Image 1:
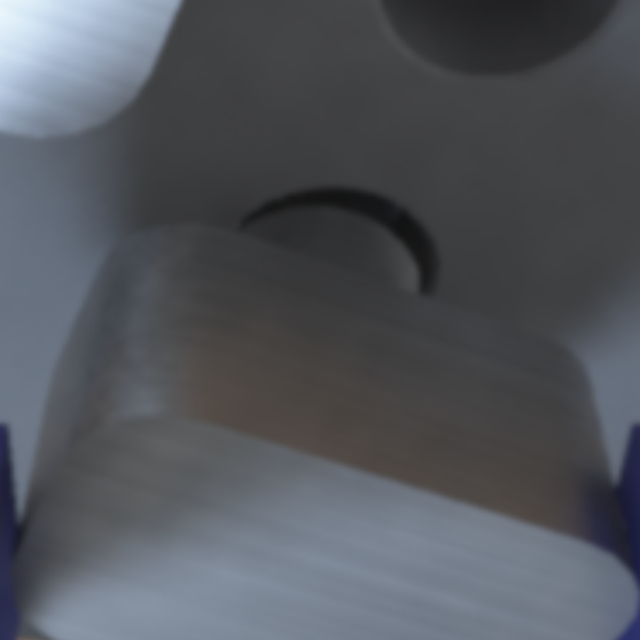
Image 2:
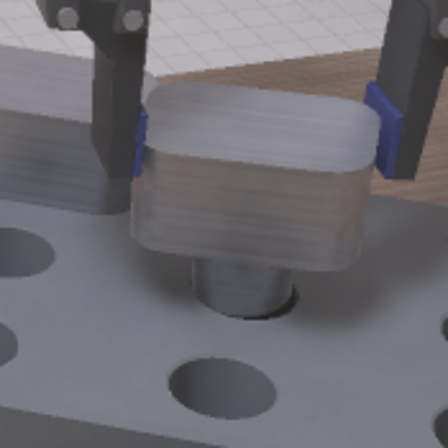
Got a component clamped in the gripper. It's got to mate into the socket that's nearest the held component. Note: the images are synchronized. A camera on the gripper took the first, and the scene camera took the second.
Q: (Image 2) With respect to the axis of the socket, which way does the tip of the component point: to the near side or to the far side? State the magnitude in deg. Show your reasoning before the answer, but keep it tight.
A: If it were straight, the component would be seen about 59° from end-on
It's seen about 58° from end-on
Its rear end leans 59 - 58 = 1° to the near side, so its tip points to the far side
So: 1° to the far side

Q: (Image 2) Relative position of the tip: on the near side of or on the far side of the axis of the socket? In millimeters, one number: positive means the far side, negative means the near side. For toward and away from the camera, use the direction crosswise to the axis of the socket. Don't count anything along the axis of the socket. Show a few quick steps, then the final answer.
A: Image 2: tip at (240, 290), socket at (245, 291)
Image 1: tip at (313, 283), socket at (327, 274)
Let g be the gap along the axis, d the offset away from image 2's camera, and s the offset to the right in image 2
s ≈ -1.3 mm
In image 2 it looks 0.0 mm out along the axis: 0.86 g + 0.52 d = 0.0
In image 1 it looks 1.0 mm out along the axis: 0.66 g - 0.68 d + 0.33 s = 1.0
Solving: g = 0.8 mm, d = -1.3 mm
So: -1.3

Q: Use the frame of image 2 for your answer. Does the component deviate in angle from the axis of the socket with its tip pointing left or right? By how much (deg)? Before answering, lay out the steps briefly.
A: Tip at (240, 290)
30 mm back along its center line: (251, 188)
If it were straight, that would be at (257, 187)
The difference has a component of 5.8 px left
At about 4.01 px/mm, that's 5.8 / 4.01 = 1.4 mm
Its rear end leans asin(1.4 / 30) = 3° that way, so its tip points right
So: 3° right

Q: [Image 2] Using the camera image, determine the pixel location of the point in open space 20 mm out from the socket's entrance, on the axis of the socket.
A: (257, 223)

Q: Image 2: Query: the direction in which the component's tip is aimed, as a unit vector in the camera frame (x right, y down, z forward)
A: [-0.01, 0.76, 0.65]

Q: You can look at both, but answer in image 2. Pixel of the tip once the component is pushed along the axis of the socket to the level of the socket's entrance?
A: (240, 292)

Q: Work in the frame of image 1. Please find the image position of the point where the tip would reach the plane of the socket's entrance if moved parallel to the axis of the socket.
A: (313, 279)

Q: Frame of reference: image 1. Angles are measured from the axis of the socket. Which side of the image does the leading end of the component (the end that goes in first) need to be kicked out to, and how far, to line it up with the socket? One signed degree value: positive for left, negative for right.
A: 3°
